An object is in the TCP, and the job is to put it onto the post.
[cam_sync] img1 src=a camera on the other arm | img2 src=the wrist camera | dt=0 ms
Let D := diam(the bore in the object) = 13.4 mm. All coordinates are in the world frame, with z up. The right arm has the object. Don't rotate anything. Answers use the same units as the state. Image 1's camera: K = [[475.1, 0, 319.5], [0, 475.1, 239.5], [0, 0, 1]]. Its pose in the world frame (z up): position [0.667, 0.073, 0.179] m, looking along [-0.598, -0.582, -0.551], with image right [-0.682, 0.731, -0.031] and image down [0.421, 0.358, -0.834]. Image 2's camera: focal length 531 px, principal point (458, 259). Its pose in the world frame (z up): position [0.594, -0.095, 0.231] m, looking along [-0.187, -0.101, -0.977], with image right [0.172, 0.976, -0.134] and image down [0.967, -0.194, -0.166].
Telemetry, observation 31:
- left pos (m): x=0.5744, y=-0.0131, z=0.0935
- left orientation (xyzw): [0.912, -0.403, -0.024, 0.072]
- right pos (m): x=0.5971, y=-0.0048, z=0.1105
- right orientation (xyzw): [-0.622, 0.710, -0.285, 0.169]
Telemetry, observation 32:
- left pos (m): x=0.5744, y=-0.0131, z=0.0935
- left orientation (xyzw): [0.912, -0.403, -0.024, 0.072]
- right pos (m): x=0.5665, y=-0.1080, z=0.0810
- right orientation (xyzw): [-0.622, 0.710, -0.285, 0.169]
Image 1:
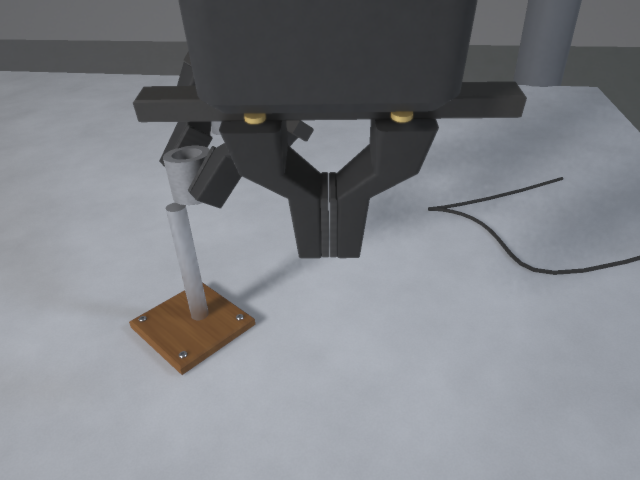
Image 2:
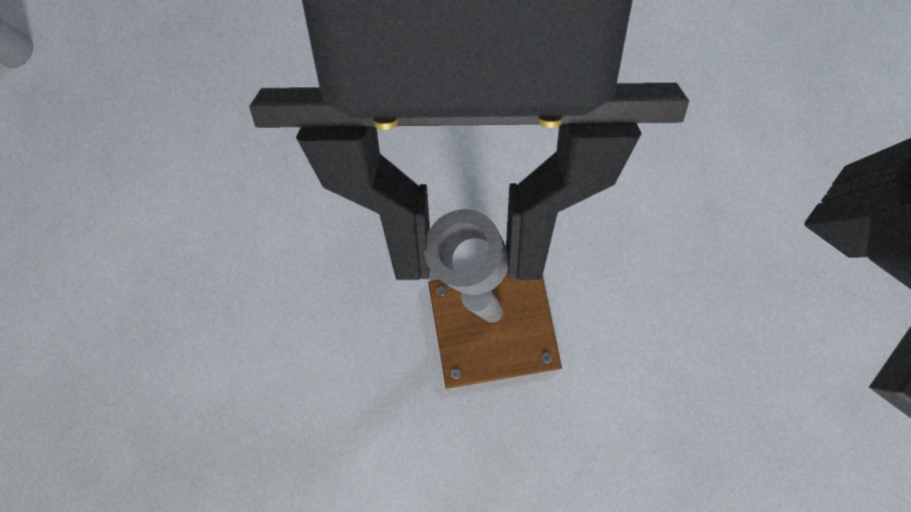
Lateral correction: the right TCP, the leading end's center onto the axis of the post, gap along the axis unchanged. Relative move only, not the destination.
x=0.0104, y=-0.0016, z=0.0000
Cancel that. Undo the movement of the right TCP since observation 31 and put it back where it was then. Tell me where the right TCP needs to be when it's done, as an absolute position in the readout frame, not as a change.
x=0.5971, y=-0.0048, z=0.1105
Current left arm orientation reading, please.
[0.912, -0.403, -0.024, 0.072]
